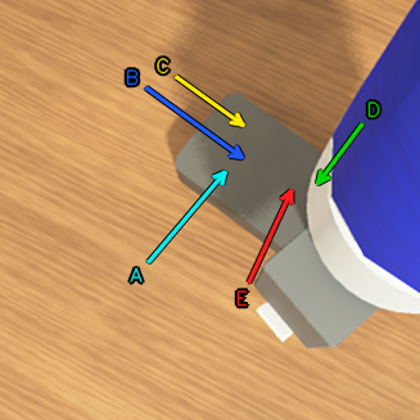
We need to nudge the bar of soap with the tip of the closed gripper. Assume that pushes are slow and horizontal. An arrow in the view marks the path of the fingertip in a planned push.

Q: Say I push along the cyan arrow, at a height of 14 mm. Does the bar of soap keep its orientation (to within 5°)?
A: No.
